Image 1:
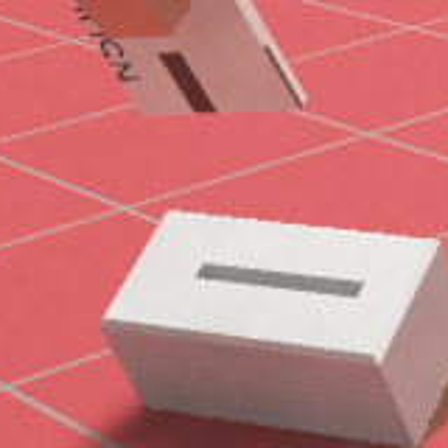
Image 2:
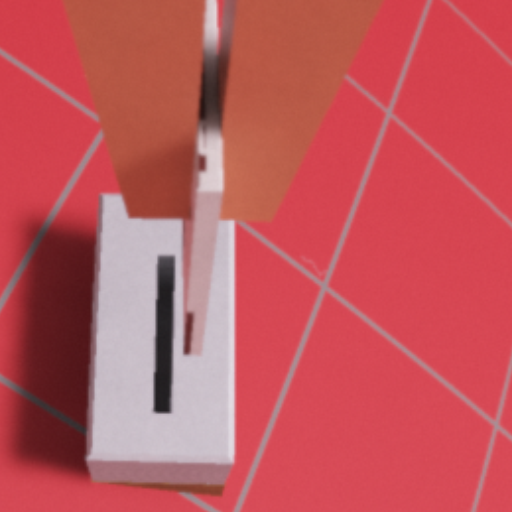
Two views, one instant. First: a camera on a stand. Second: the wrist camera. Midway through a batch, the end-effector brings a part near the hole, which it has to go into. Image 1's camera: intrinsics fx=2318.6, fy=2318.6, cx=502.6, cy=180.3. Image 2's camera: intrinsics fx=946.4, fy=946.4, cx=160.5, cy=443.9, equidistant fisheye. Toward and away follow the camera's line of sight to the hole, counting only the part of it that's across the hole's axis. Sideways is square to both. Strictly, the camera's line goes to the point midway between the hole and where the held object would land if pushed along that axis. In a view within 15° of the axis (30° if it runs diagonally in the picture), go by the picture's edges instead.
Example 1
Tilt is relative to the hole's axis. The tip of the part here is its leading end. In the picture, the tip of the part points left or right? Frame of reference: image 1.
right

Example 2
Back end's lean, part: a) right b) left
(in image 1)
b

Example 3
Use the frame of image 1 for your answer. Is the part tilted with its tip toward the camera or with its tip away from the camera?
It's tilted 5° with its tip toward the camera.

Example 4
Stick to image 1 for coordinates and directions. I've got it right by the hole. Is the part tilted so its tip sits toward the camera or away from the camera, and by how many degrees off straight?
Tip toward the camera, 5°

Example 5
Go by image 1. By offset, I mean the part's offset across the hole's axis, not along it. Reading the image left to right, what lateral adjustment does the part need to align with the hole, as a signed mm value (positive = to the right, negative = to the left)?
-3.0 mm

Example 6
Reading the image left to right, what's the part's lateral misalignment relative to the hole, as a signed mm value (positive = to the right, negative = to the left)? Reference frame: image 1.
+3.0 mm

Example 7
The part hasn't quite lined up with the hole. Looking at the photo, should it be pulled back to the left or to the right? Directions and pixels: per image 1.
It should be pulled back to the left.

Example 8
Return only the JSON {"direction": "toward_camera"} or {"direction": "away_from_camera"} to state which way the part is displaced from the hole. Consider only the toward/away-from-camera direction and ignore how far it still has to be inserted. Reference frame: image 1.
{"direction": "away_from_camera"}

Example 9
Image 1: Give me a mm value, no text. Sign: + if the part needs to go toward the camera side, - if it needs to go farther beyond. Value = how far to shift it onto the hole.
0.8
